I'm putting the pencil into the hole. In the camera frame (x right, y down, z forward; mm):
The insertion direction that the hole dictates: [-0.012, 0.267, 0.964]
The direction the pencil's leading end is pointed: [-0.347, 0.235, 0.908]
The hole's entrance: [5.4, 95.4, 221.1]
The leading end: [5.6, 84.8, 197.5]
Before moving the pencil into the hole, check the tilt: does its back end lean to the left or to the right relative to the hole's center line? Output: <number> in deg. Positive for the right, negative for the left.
20

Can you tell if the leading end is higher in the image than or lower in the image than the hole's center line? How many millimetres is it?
3.8 mm higher

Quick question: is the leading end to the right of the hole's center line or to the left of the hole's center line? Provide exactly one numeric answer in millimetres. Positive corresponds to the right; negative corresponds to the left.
-0.2

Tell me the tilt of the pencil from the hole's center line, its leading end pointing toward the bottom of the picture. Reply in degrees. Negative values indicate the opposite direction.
-1
